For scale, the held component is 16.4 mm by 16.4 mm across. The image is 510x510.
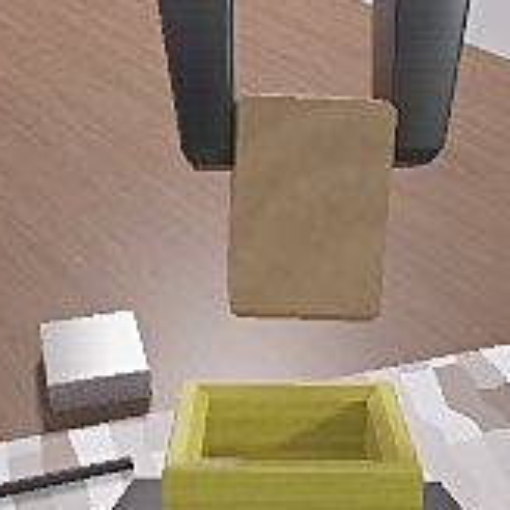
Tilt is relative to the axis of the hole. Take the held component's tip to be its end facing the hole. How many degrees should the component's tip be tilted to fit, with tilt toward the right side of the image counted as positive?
2°

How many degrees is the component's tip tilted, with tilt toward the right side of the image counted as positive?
-2°

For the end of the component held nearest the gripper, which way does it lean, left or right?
right

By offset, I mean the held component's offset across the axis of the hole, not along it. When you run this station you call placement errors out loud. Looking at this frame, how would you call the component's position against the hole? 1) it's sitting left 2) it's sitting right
2

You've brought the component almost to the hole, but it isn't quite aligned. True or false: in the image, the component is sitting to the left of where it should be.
False

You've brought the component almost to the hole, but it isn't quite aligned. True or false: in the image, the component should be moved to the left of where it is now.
True

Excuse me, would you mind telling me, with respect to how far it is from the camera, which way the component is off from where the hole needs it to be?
Too far from the camera

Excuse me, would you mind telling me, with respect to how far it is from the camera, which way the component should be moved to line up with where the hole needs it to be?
Nearer the camera

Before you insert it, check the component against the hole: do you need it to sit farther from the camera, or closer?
Closer

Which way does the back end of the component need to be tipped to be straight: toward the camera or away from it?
The back end needs to be tipped toward the camera.

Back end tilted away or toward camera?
away
